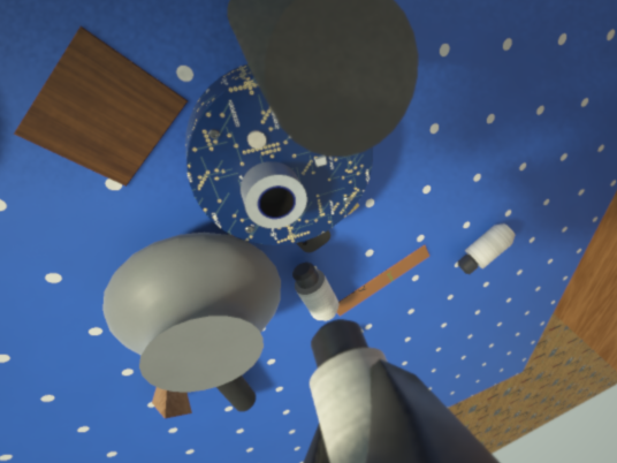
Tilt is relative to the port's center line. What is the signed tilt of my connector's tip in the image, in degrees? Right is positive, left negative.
3.4°

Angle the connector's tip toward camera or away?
away
